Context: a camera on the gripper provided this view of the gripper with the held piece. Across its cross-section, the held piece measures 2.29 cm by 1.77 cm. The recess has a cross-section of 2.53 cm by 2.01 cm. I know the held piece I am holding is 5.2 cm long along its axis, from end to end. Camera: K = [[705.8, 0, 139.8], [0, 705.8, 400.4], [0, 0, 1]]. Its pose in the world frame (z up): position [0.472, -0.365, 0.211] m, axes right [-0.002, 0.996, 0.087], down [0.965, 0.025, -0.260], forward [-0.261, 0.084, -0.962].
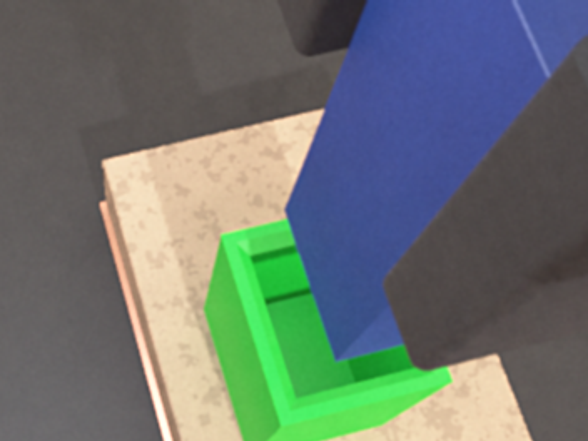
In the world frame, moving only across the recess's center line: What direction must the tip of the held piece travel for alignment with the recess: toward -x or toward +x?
-x
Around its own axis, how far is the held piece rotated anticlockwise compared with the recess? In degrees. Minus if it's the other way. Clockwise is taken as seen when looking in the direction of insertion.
0.0
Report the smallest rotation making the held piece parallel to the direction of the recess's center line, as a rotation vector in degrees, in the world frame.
[0, 0, 0]
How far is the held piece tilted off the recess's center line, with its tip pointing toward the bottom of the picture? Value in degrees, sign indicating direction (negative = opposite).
-0.4
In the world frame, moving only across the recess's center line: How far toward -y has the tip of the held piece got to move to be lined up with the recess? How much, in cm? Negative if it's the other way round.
+0.1
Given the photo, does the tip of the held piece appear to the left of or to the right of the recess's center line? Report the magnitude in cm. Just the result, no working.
right, 0.1 cm
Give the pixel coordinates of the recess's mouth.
[334, 306]
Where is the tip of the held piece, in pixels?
[370, 268]
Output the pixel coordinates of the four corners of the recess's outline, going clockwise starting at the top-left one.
[251, 250], [367, 221], [420, 364], [298, 395]
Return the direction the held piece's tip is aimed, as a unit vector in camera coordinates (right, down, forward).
[0.00, 0.23, 0.97]
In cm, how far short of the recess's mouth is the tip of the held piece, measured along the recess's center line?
1.6 cm
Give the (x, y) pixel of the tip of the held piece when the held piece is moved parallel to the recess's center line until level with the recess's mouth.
[337, 311]
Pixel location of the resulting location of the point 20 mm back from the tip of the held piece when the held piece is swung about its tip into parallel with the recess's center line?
[427, 192]
